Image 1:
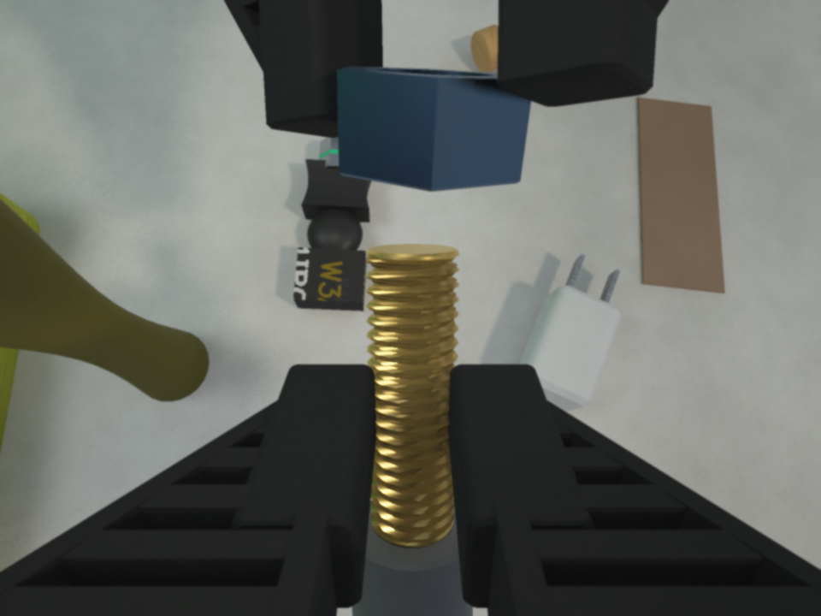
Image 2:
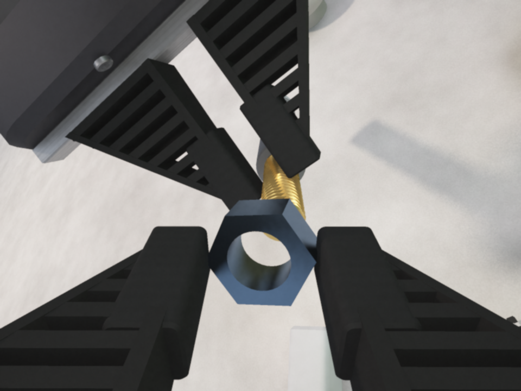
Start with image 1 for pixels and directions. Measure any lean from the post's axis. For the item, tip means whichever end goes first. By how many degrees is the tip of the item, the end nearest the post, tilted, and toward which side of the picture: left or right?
3° to the left

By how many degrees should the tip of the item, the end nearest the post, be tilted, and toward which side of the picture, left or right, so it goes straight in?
3° to the right

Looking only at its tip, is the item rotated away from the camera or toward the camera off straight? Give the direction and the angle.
Away from the camera, 13°

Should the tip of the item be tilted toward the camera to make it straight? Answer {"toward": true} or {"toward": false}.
{"toward": true}

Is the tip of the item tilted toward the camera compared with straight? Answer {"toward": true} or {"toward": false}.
{"toward": false}

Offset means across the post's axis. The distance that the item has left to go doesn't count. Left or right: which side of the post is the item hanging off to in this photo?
right

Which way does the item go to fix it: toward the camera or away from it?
Away from the camera, 3 mm.

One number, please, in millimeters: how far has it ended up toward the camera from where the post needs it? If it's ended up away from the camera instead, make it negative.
+3 mm

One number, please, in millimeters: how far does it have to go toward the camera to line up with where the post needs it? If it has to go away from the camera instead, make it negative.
-3 mm
